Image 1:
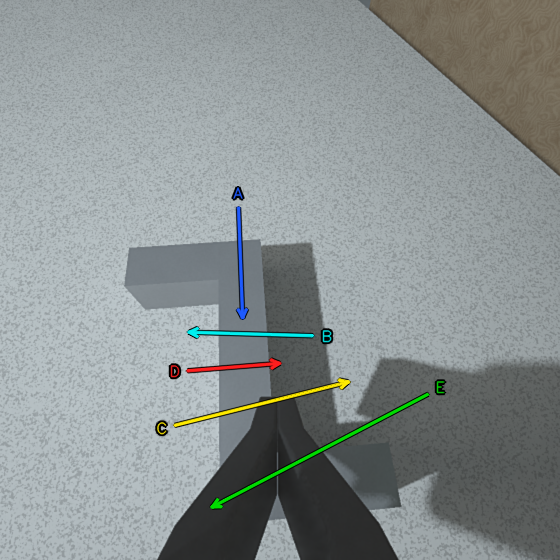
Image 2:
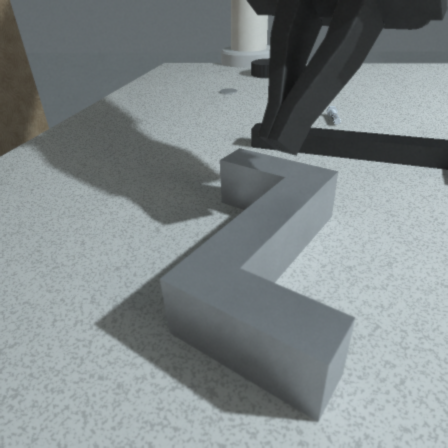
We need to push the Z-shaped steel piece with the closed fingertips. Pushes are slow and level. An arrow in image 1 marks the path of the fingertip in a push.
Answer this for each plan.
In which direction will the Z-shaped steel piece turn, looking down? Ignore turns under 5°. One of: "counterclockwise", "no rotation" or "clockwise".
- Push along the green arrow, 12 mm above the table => clockwise
